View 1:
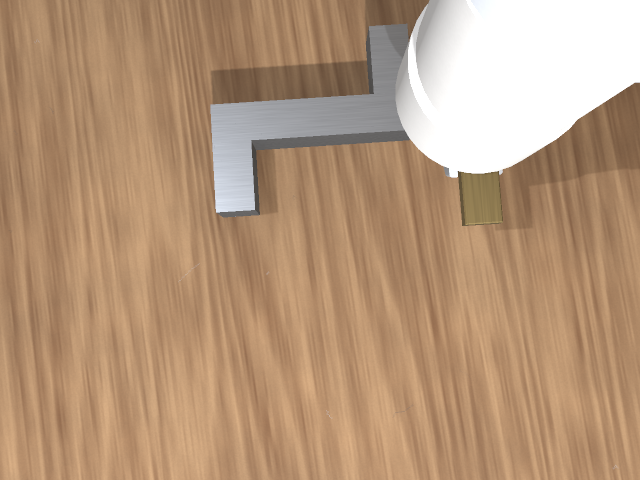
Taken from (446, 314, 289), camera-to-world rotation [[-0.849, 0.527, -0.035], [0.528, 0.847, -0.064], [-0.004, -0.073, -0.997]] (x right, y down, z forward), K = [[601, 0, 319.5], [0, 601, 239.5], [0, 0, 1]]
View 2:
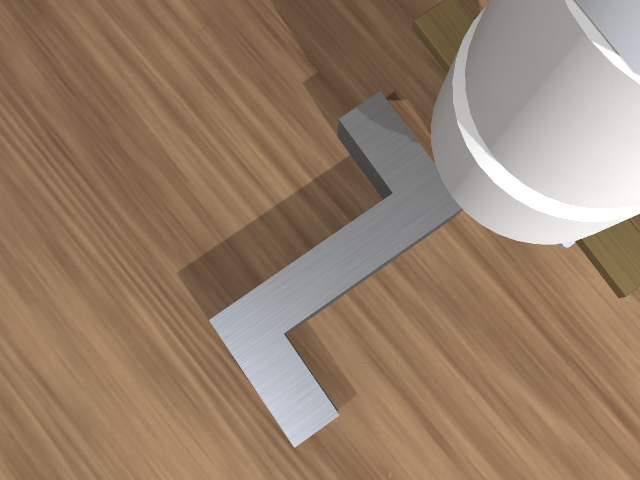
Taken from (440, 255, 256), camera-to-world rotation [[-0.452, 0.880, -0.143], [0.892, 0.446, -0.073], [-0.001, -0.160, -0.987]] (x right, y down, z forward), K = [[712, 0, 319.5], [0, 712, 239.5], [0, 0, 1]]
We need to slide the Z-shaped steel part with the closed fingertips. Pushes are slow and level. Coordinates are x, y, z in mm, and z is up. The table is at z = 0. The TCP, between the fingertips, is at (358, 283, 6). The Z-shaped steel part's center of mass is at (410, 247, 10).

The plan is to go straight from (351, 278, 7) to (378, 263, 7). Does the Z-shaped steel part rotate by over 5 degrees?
No
